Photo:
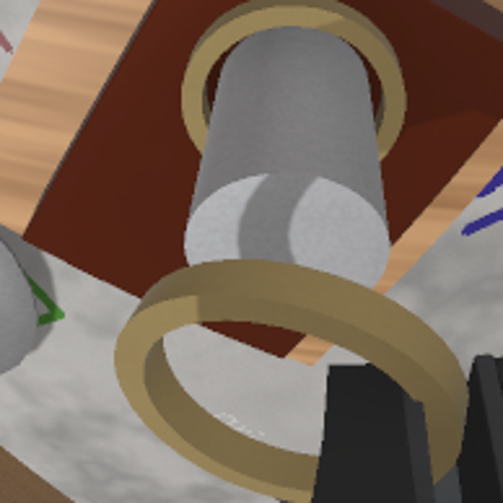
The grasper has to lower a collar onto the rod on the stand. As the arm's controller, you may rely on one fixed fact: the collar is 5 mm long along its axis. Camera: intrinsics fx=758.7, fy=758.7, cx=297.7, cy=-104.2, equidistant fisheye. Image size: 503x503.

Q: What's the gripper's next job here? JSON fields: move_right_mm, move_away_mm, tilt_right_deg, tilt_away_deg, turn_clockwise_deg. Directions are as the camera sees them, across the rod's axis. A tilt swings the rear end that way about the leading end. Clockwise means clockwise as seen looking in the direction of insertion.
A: {"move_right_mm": -1.3, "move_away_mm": -2.0, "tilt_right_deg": 15, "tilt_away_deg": 0, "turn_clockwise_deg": 0}

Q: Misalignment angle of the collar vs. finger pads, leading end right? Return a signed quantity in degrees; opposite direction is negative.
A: 15
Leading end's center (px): [294, 380]
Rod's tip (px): [286, 252]
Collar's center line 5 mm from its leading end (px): [280, 416]
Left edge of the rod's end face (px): [184, 247]
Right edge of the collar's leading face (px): [466, 411]
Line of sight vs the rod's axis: 43°
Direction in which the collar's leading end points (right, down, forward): [0.27, -0.26, 0.93]
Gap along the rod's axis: 18.2 mm
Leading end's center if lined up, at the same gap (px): [281, 369]
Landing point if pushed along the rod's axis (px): [297, 264]
